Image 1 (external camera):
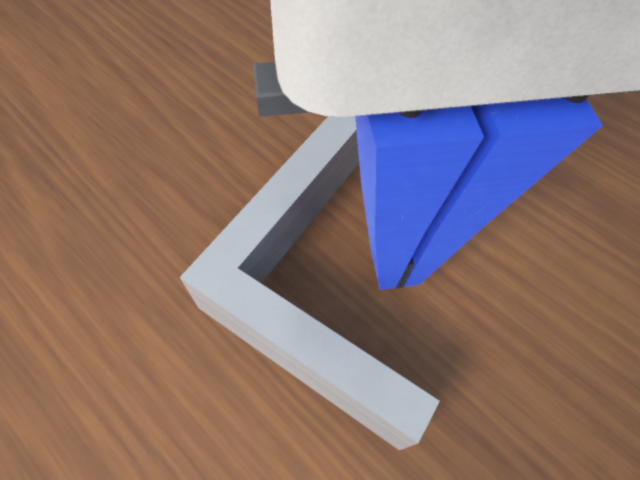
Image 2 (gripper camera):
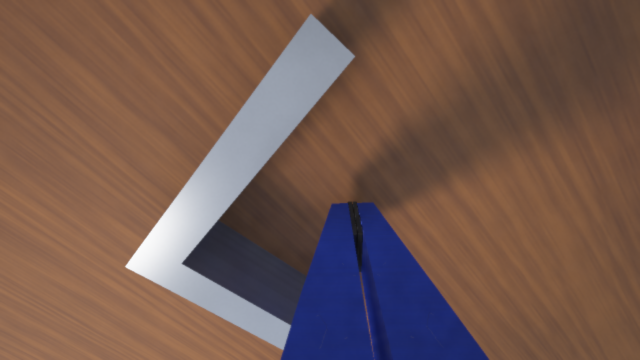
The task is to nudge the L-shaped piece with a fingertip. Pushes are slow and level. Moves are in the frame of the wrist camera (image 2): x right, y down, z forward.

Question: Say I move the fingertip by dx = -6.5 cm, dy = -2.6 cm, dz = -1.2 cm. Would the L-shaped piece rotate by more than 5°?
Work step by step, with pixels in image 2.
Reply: The push goes from [351, 219] to [177, 153].
In image 2, it goes mostly left.
The center of mass is at [251, 227]. Projected to the push's height, it's at [254, 216].
The push's line passes above the center of mass.
Pushing left, above the center of mass, turns it counterclockwise.
Answer: Yes.
